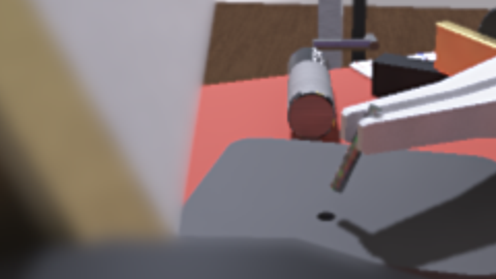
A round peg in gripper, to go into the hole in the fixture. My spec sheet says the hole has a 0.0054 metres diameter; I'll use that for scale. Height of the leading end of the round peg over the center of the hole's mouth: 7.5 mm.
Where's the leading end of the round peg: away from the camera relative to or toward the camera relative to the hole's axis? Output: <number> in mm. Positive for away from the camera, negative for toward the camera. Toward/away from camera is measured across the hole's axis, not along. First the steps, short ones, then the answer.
Bottom at (336,188), hole at (326,216)
Gap along the axis ≈ 7.5 mm
Pushed straight in, it lands at (336,213)
Its miss has a component of 3.1 px away from the camera
Scale that way ≈ 1.7 px/mm
Offset = 3.1 / 1.7 = 1.8 mm
=> 1.8

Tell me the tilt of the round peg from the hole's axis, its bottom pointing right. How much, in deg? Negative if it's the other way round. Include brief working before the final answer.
Bottom at (336,188)
20 mm back along its center line: (366,127)
If it were straight, that would be at (338,119)
The difference has a component of 28.2 px right
At about 3.58 px/mm, that's 28.2 / 3.58 = 7.9 mm
Its upper end leans asin(7.9 / 20) = 23° that way, so its bottom points left
=> -23

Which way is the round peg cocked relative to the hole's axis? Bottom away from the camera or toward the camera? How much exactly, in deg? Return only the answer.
4° away
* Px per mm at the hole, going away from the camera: 1.7
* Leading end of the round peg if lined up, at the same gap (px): (326,191)
